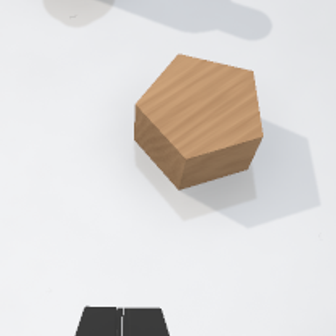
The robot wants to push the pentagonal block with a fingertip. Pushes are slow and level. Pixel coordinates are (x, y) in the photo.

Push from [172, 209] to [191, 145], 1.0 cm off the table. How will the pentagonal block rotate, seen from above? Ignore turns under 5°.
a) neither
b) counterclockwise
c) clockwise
a
